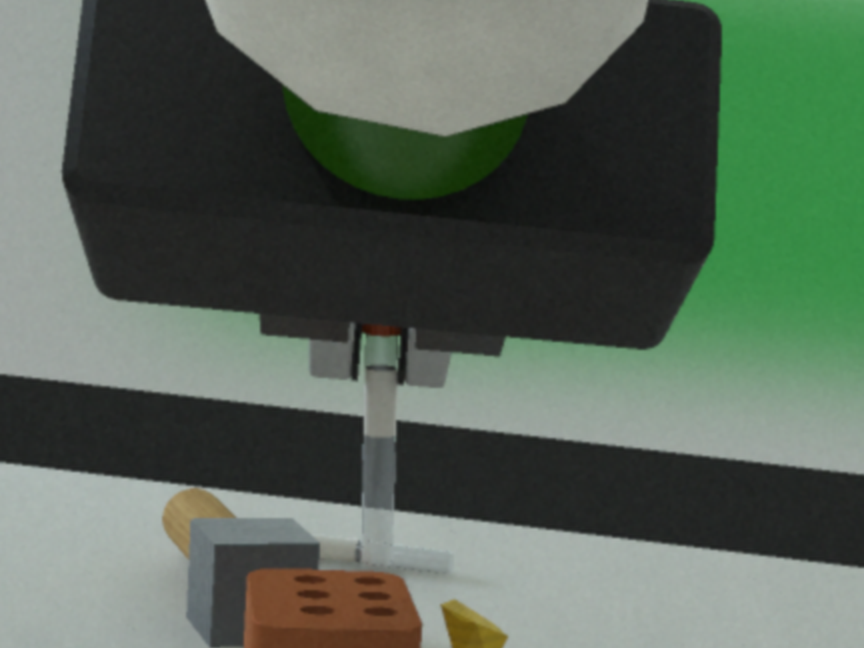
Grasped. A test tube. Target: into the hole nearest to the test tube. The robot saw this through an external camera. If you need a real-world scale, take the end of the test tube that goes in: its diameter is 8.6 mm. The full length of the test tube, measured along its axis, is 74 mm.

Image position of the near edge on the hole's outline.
[380, 616]

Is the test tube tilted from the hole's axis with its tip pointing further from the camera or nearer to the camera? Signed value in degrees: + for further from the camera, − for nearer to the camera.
2.7

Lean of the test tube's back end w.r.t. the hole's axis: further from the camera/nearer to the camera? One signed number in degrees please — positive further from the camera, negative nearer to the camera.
-2.7

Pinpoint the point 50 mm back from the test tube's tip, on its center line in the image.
[380, 384]

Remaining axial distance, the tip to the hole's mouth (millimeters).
14.7 mm

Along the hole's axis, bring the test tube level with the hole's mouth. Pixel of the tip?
[373, 613]

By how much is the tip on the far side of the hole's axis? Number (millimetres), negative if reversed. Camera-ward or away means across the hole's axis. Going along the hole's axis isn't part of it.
-2.7

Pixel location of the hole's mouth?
[380, 611]

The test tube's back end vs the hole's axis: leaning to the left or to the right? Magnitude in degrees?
left, 2.2°

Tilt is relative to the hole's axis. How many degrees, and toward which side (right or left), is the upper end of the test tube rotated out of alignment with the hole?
2.2° to the left

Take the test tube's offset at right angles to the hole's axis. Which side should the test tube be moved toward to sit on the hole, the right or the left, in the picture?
right

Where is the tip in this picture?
[376, 562]

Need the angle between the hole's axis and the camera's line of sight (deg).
75.2°

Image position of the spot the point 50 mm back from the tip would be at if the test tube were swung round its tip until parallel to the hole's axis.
[387, 383]
